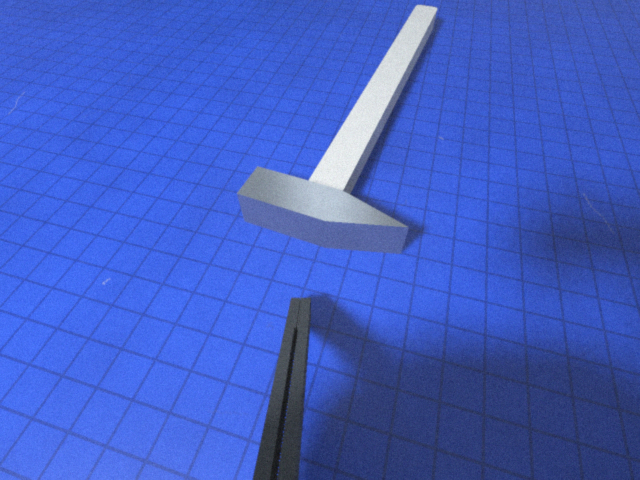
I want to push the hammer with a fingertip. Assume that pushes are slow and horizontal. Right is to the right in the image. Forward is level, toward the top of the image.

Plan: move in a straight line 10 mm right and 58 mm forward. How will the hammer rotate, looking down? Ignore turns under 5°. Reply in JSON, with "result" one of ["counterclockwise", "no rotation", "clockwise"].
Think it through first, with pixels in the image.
The push goes from [301, 307] to [324, 207].
In the image, it goes mostly up.
The center of mass is at [325, 183]. Projected to the push's height, it's at [325, 189].
The push's line passes through the center of mass.
Pushing up, through the center of mass, slides it with almost no turn.
Answer: {"result": "no rotation"}
